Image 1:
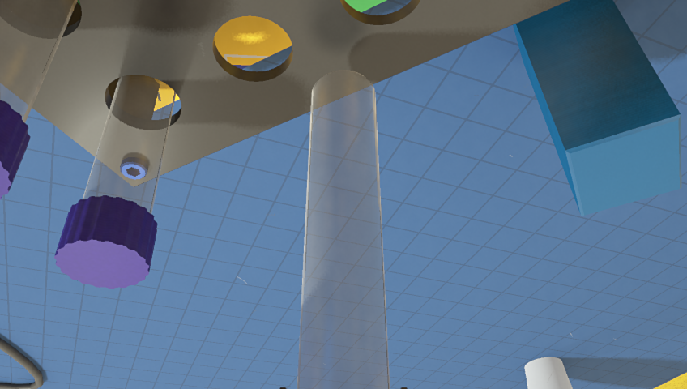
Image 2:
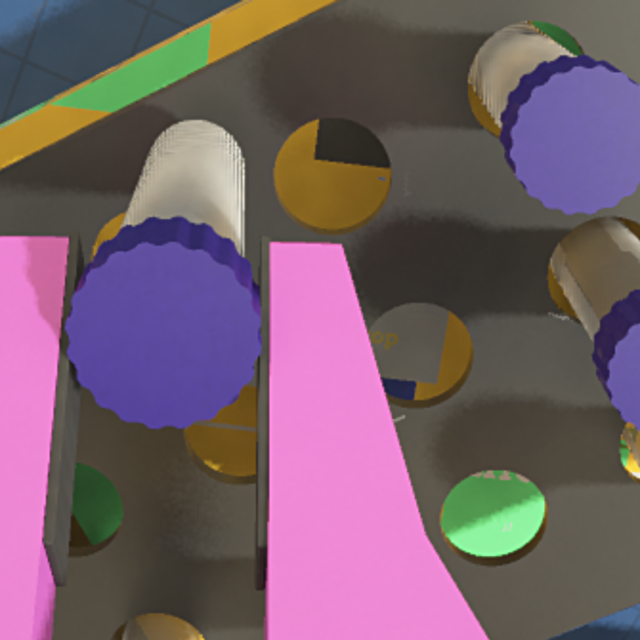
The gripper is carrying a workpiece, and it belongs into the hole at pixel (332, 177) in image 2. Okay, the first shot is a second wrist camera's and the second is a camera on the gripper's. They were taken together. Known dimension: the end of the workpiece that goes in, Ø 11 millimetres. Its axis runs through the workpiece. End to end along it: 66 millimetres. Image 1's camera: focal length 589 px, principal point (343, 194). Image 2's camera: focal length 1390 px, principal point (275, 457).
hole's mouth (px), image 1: (253, 50)
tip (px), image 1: (343, 92)
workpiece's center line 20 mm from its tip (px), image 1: (343, 181)
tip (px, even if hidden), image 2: (196, 167)
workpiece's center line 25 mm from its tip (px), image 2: (187, 214)
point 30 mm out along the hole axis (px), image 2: (335, 239)
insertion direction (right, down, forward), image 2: [0.03, -0.39, 0.92]
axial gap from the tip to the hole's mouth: 9.0 mm
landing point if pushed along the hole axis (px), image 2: (202, 152)
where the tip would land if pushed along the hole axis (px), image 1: (341, 59)

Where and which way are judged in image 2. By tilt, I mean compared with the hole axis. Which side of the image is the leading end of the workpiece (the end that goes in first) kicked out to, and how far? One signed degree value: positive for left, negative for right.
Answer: 3°

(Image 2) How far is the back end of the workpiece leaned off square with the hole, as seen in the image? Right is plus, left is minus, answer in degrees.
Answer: 3°

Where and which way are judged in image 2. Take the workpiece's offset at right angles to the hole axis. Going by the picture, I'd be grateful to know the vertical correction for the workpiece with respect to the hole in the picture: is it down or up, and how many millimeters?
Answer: Down, 2.9 mm

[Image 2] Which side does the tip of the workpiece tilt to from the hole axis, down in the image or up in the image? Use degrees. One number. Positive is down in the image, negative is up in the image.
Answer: +1

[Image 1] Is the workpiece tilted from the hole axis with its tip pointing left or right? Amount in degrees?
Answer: 2° right

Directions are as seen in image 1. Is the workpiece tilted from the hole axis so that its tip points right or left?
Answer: right
